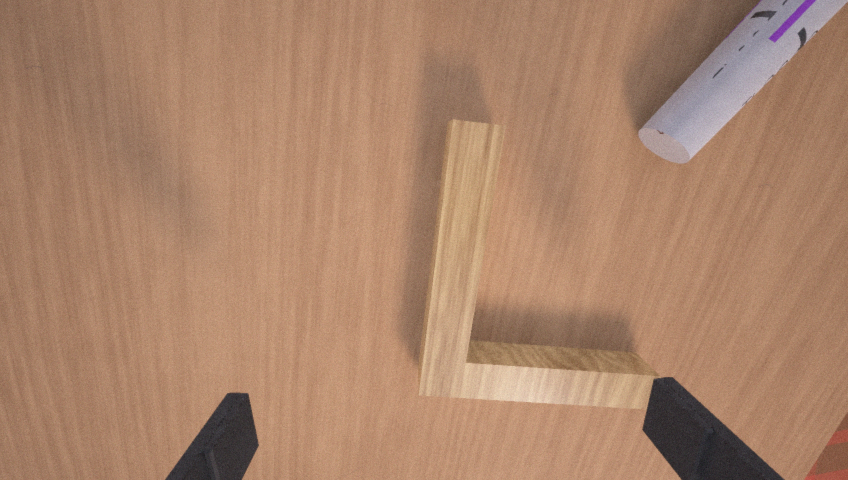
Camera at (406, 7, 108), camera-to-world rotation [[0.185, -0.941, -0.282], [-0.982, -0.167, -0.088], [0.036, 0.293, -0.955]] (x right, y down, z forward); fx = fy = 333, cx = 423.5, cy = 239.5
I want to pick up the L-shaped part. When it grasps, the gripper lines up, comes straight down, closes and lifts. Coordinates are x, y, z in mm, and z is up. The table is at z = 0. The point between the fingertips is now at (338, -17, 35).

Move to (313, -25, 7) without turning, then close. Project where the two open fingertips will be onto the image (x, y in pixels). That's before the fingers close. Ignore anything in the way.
(307, 411) and (590, 401)

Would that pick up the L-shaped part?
No
